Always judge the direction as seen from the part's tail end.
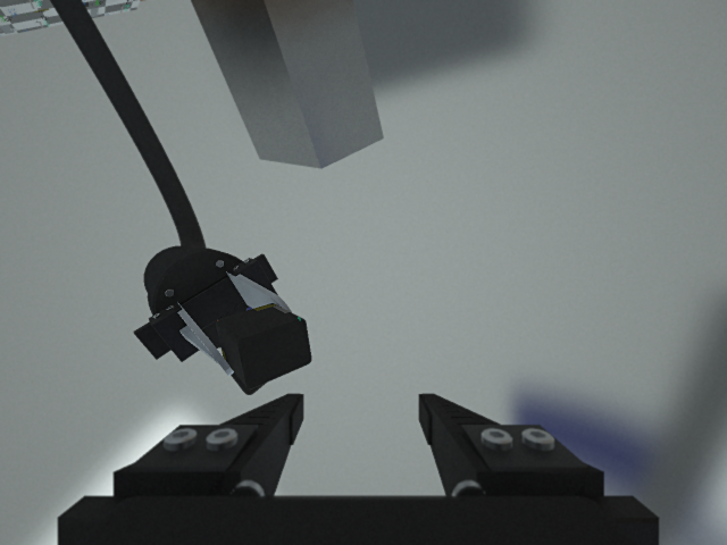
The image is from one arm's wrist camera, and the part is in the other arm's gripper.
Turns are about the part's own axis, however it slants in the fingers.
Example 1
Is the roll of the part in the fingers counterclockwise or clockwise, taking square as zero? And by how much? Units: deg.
counterclockwise, 20°

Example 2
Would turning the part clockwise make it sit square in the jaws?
yes
